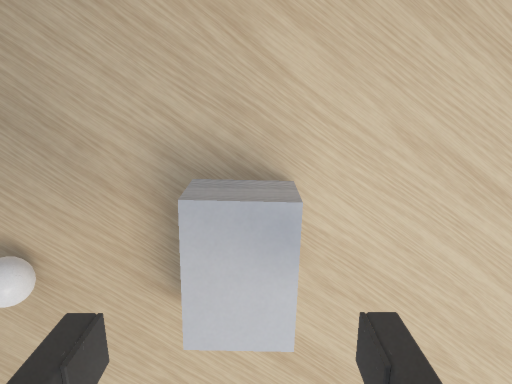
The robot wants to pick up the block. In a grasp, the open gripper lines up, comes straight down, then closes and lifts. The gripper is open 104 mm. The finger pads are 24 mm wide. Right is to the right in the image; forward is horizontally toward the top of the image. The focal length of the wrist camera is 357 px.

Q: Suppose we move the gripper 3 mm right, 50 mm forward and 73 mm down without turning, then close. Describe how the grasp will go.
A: It's held firmly, and lifts cleanly.
